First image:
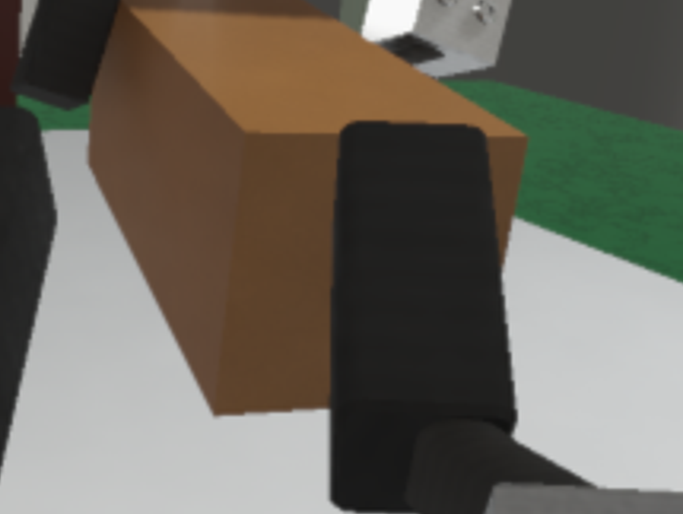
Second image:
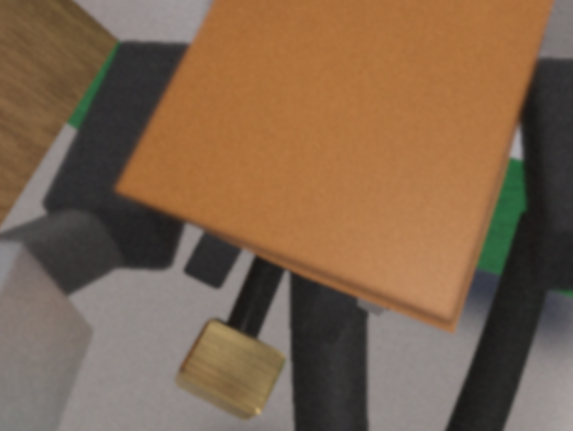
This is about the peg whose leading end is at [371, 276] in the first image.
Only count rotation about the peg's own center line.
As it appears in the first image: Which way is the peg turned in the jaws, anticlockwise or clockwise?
Anticlockwise
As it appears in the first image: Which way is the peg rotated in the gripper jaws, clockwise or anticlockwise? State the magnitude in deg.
17 deg anticlockwise
